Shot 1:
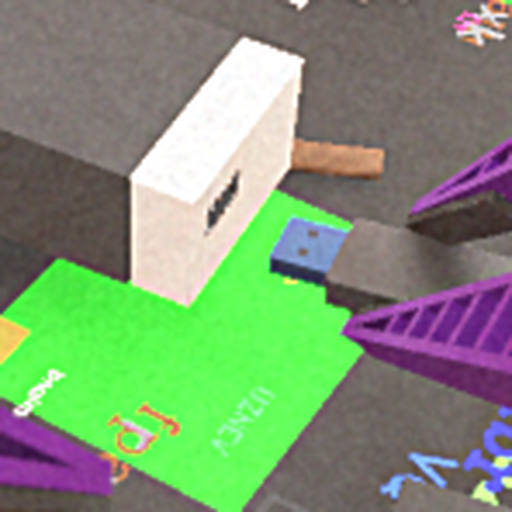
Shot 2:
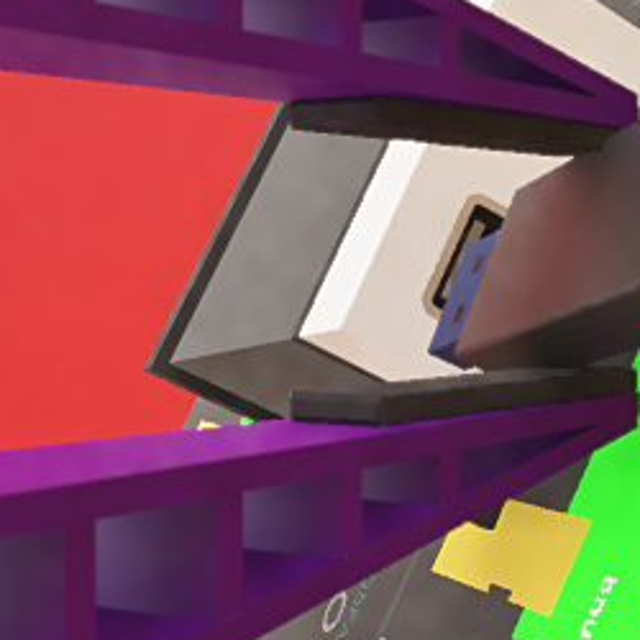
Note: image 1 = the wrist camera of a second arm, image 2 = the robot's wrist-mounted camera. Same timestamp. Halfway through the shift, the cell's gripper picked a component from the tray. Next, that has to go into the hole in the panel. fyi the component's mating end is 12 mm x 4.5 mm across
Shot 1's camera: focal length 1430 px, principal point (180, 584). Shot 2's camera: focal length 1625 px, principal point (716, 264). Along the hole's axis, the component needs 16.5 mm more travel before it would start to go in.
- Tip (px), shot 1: (279, 243)
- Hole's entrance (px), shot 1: (222, 203)
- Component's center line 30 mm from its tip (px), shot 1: (430, 285)
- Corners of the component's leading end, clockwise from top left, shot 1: (291, 214), (290, 232), (267, 273), (267, 256)
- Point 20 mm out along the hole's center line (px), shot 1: (313, 238)
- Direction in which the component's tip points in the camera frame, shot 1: [-0.92, -0.32, 0.24]
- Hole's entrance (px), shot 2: (473, 263)
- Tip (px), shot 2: (466, 308)
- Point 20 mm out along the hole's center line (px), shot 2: (554, 243)
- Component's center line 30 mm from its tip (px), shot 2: (603, 248)
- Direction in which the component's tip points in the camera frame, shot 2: [-0.51, 0.19, 0.84]
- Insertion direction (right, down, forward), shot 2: [-0.53, 0.10, 0.84]
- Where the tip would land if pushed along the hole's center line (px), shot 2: (404, 320)
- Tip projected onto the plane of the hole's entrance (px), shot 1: (202, 214)
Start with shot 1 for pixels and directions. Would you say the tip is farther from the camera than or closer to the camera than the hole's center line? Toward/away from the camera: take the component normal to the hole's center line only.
Closer
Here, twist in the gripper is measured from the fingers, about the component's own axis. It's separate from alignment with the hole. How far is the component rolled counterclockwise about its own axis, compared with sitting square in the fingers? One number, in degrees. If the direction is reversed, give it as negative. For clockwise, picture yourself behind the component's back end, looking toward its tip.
-26
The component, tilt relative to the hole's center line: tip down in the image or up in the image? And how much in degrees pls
Down, 5°
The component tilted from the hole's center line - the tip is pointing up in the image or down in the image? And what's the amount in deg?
Down, 5°
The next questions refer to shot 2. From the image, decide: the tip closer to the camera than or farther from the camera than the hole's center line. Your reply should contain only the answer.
Closer
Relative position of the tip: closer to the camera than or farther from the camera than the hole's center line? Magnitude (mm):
Closer, 9.3 mm
